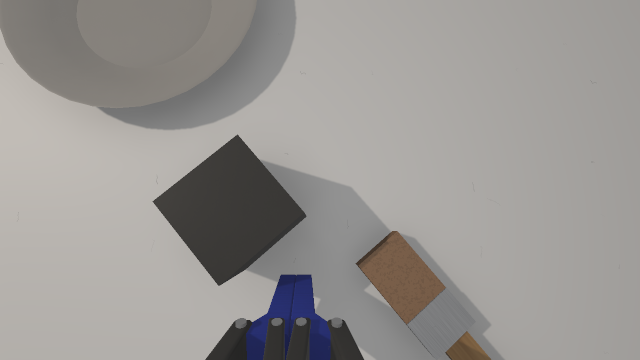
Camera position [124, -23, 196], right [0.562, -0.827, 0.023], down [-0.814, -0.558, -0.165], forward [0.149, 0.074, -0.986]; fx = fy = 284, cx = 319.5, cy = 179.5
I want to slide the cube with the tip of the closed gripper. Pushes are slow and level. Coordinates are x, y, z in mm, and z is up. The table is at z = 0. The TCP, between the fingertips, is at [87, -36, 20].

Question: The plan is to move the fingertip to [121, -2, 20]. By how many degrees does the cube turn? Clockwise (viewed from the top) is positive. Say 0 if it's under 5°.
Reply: -18
